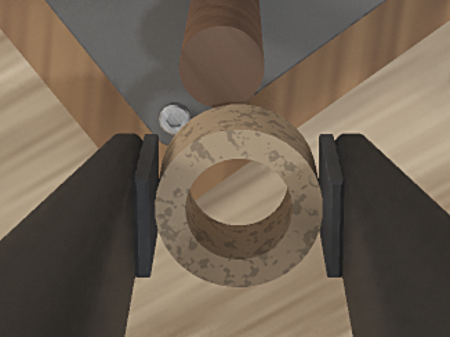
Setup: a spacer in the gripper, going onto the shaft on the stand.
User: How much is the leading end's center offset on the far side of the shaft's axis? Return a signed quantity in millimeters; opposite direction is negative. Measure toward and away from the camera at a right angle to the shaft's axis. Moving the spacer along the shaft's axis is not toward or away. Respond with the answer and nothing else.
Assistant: 15
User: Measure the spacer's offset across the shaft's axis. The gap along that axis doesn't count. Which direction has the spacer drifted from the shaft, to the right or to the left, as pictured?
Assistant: It has drifted to the right.
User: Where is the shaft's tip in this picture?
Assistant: [221, 67]
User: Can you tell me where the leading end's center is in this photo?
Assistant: [238, 178]
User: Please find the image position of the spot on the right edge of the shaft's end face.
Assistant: [264, 68]
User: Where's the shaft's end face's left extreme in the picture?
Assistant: [179, 66]
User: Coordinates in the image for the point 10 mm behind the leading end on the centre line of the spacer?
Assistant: [238, 206]
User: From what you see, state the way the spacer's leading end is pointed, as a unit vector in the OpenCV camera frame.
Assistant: [0.00, -0.21, 0.98]
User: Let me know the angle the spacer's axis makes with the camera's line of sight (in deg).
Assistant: 21°
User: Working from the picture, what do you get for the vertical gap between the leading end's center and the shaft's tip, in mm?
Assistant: 2 mm
